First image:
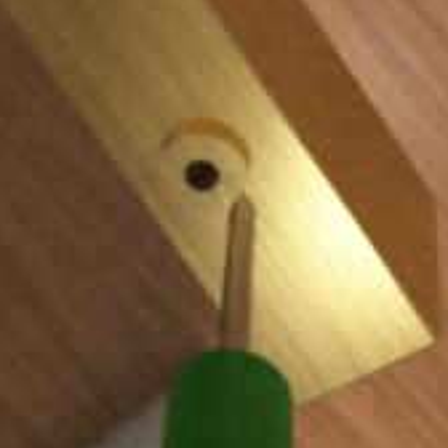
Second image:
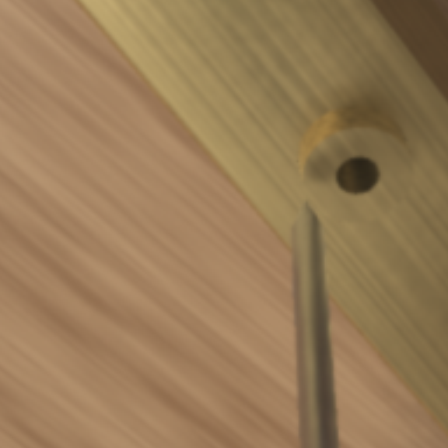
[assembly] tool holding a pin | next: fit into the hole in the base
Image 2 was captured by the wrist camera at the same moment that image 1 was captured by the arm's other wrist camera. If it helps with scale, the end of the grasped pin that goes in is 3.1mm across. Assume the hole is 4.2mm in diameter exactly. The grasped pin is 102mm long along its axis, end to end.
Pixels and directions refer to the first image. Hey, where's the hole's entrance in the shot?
(201, 175)
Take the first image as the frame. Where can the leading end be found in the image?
(243, 192)
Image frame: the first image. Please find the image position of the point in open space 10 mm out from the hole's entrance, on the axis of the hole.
(190, 219)
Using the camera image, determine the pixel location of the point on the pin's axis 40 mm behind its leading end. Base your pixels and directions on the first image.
(230, 399)
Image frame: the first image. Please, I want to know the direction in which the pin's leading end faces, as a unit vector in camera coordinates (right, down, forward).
[0.05, -0.28, 0.96]
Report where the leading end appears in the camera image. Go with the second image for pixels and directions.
(305, 202)
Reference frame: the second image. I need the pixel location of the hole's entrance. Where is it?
(357, 175)
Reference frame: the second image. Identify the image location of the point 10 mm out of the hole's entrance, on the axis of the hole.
(371, 234)
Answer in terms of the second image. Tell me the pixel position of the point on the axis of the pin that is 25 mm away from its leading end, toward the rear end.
(315, 378)
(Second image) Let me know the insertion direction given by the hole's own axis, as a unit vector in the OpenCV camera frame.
[-0.12, -0.46, 0.88]
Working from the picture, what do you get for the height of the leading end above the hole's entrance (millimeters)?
3.8 mm
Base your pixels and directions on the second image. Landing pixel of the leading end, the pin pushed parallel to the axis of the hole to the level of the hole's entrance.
(301, 180)
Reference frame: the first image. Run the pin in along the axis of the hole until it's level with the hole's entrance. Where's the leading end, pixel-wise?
(247, 176)
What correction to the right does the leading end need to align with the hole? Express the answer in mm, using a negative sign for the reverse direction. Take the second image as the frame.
5.3
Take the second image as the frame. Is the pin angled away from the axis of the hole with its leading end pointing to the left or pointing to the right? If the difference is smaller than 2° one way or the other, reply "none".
right
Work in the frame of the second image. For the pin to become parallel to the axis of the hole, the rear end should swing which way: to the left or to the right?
right
